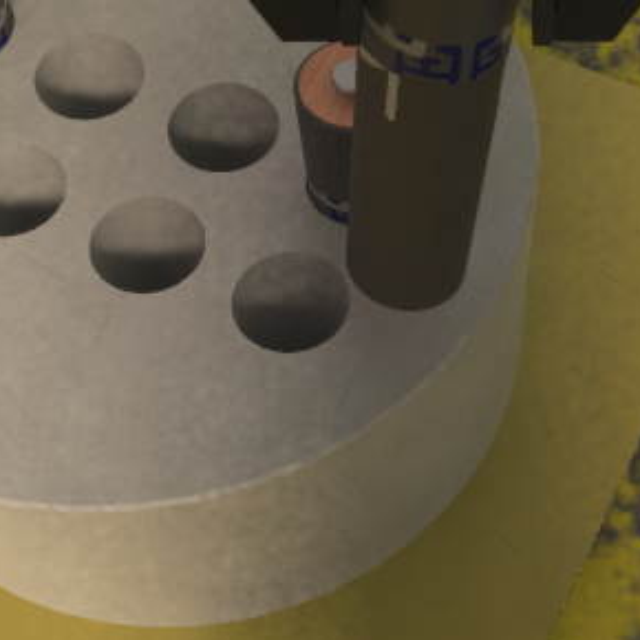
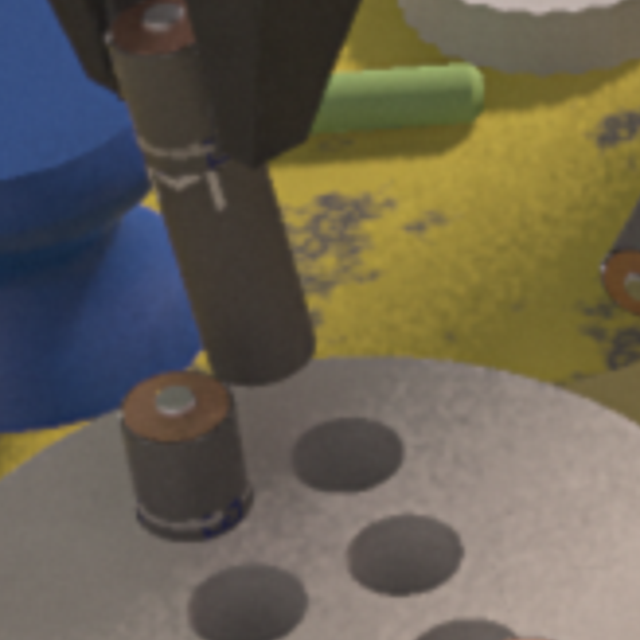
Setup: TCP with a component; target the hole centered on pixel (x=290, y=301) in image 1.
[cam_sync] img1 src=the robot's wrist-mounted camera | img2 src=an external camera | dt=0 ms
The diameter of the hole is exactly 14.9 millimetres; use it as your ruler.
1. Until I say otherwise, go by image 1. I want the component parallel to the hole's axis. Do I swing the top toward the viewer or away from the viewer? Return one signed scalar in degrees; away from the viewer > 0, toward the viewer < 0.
-1.7

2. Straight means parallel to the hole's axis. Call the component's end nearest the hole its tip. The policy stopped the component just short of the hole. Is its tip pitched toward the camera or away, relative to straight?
Its tip is pitched toward the camera.

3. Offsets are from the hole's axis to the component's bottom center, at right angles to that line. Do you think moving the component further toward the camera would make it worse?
Yes
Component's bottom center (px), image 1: (406, 263)
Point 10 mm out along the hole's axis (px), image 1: (280, 250)
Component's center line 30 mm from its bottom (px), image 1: (432, 54)
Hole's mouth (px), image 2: (347, 455)
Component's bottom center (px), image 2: (263, 354)
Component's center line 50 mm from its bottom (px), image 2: (164, 22)
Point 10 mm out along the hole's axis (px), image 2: (339, 397)
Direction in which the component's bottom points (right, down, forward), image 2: [0.11, 0.73, 0.68]
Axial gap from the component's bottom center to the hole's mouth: 8.6 mm
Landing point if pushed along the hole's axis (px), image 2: (271, 404)
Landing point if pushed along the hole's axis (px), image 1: (408, 306)

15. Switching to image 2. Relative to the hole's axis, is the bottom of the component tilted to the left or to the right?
Right
